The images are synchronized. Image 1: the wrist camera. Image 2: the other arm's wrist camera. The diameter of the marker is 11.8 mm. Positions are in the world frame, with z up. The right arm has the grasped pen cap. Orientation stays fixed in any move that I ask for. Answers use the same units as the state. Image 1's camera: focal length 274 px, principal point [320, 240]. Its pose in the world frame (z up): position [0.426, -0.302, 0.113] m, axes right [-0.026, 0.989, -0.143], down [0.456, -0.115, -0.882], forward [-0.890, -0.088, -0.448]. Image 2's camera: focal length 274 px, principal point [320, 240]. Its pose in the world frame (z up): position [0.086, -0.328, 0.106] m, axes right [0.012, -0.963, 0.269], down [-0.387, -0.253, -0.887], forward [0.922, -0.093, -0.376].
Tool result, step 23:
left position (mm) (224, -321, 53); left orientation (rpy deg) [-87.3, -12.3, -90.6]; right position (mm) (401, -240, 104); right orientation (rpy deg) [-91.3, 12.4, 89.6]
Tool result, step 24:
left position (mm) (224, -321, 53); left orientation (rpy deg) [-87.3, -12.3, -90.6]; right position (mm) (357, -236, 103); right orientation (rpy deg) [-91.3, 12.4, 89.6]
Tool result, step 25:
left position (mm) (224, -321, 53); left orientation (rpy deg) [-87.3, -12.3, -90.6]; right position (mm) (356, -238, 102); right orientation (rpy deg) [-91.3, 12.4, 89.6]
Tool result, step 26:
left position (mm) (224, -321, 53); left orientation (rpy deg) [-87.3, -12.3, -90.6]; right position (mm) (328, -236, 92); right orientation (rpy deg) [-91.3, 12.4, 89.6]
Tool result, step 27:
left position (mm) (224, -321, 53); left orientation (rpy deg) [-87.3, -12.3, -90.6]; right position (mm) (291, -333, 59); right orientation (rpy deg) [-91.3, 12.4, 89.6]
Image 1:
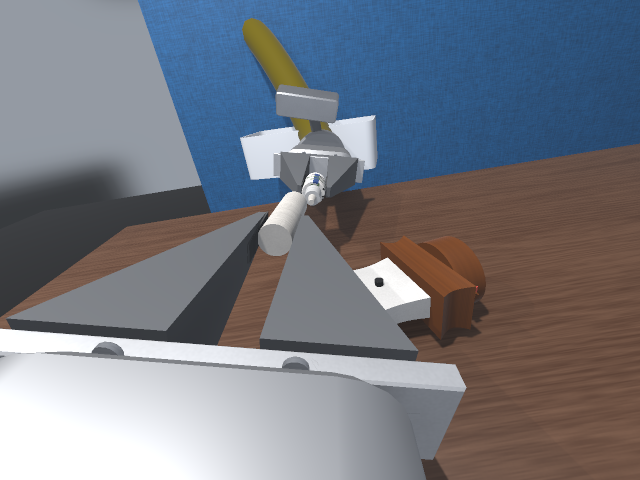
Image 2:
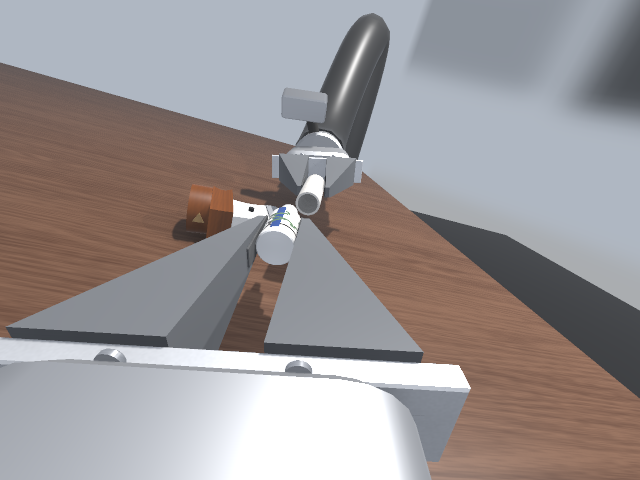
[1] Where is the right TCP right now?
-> (291, -333, 59)
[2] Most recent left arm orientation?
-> [-87.3, -12.3, -90.6]
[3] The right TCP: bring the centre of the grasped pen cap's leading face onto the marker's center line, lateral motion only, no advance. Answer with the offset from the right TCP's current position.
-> (0, 10, -3)
